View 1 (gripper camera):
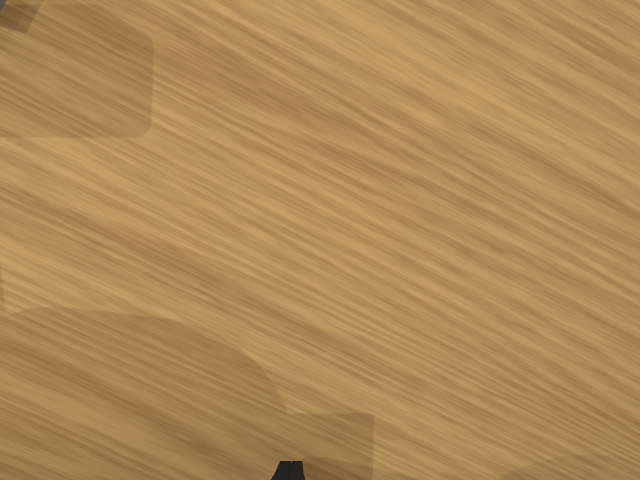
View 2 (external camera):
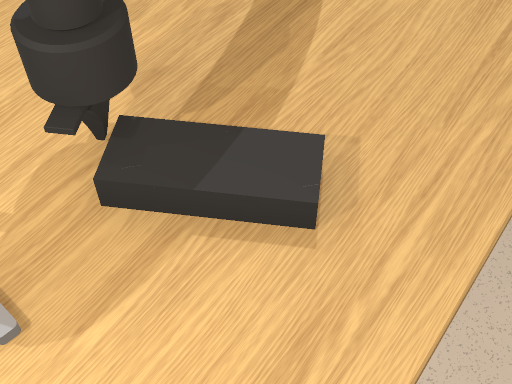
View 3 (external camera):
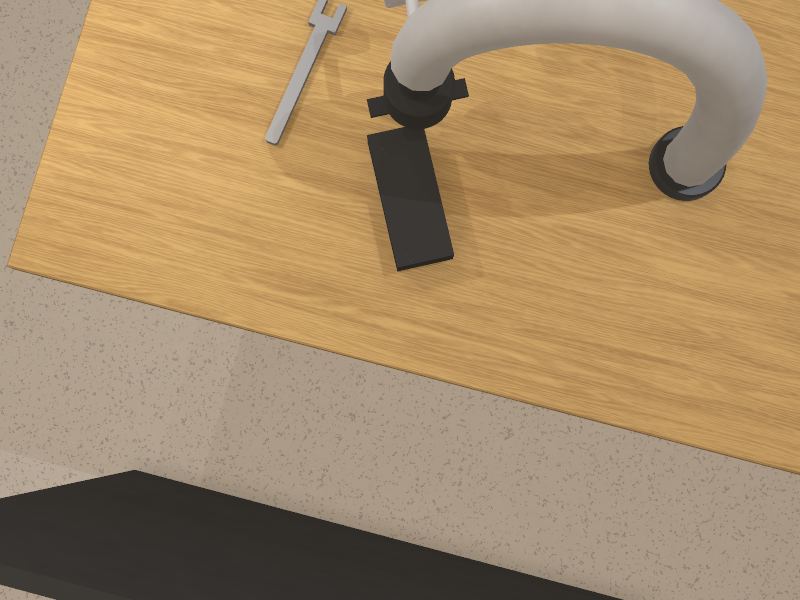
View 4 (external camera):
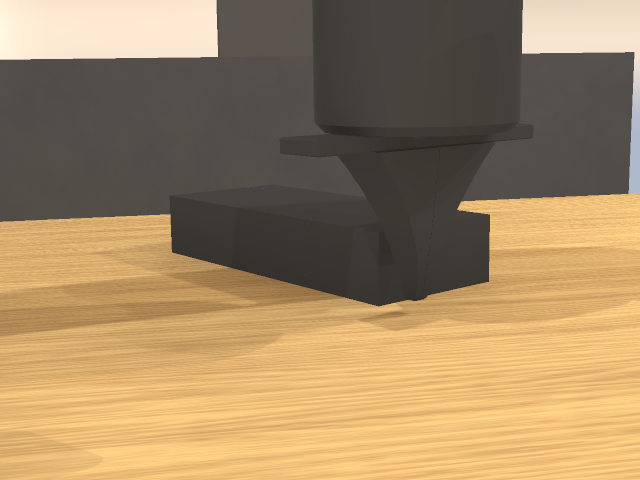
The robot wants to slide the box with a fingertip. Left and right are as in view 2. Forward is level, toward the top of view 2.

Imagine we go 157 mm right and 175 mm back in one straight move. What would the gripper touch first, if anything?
The box
